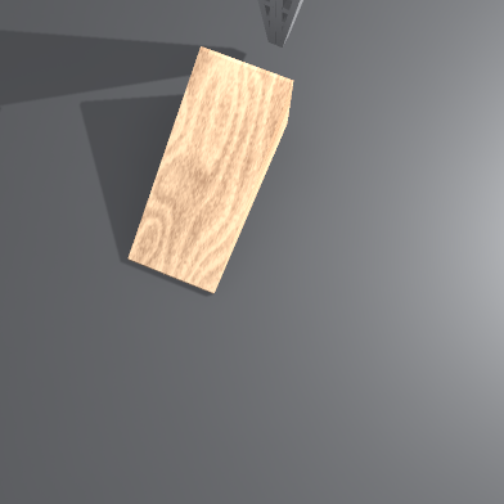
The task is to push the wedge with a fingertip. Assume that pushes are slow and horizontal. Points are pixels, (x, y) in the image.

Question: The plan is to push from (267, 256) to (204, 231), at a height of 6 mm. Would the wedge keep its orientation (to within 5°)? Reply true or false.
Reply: false
